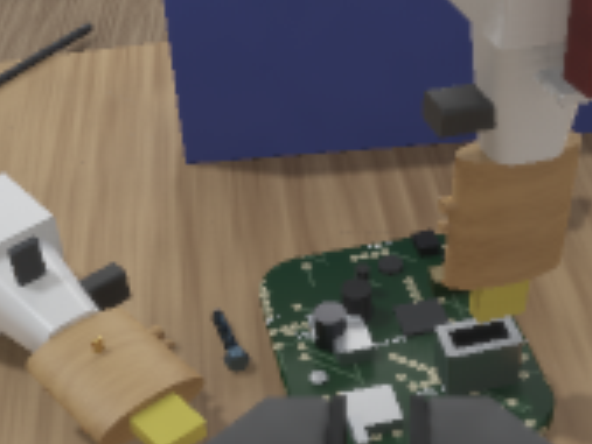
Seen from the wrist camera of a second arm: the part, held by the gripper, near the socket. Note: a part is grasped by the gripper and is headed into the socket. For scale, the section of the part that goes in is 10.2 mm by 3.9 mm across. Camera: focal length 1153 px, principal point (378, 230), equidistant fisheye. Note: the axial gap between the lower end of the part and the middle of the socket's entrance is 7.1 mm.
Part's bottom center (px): (496, 312)
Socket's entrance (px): (479, 334)
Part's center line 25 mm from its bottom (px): (511, 206)
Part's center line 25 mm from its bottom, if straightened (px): (501, 207)
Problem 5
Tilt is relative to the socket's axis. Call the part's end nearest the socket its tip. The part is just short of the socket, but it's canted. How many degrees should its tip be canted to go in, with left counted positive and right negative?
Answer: -4°
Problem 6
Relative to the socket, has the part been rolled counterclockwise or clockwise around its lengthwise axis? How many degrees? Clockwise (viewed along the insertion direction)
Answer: 7 degrees counterclockwise
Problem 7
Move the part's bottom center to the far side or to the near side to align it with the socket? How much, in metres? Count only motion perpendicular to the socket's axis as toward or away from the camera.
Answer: 0.0012 m to the far side
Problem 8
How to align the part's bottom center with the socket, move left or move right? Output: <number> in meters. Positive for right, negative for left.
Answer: -0.0032
